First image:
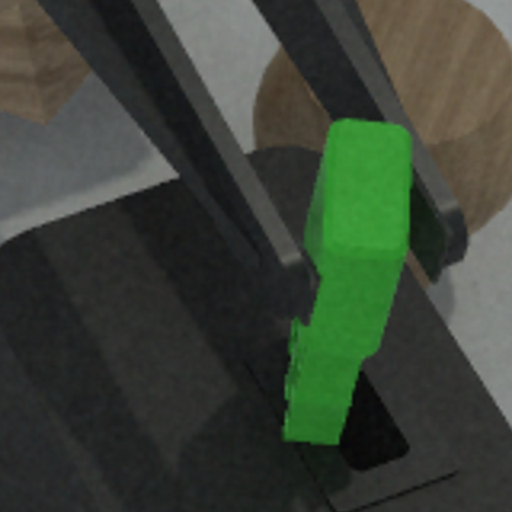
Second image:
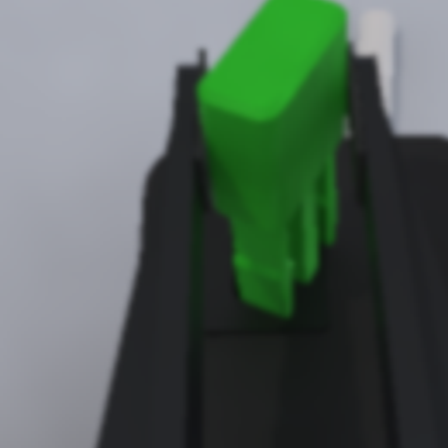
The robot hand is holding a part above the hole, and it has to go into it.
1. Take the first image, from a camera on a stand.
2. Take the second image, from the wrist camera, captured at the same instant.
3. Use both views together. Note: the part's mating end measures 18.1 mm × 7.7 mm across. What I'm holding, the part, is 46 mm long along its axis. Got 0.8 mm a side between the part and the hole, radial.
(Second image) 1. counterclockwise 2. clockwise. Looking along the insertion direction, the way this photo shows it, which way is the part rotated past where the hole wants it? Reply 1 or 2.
2
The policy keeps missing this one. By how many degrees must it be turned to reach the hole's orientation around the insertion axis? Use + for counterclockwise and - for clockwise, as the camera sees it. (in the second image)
29.2°
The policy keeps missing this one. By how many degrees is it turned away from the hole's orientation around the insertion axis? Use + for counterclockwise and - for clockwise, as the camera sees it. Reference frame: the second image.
-29.2°
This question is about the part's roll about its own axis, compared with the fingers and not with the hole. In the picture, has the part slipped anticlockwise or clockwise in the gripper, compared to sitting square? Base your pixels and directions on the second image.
clockwise
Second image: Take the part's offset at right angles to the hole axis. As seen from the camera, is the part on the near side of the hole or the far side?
near
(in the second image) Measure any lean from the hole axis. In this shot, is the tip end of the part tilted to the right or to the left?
It's tilted to the right.
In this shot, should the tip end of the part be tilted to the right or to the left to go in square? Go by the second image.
It should be tilted to the left.
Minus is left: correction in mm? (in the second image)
-4.0 mm
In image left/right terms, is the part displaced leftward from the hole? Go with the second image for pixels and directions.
No
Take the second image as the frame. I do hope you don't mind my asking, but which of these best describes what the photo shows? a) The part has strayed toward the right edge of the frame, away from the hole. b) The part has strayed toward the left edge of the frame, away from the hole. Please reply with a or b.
a
